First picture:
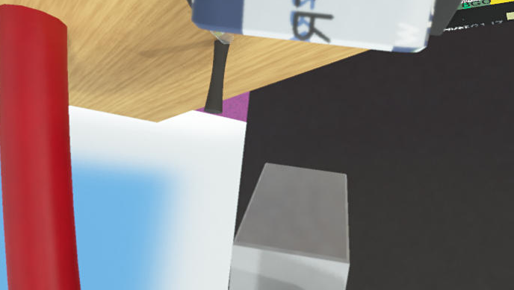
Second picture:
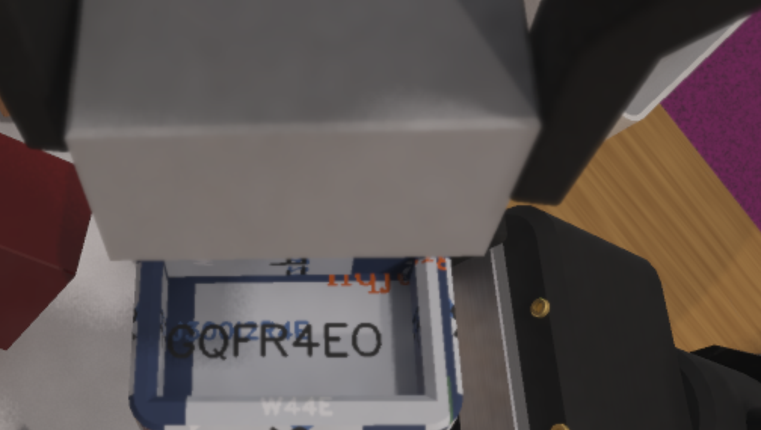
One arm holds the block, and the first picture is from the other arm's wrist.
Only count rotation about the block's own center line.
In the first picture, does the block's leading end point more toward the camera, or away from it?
Toward
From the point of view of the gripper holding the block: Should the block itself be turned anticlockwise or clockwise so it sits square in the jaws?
Clockwise
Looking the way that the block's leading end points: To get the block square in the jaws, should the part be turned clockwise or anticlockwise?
Clockwise
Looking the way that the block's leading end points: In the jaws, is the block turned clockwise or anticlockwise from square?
Anticlockwise
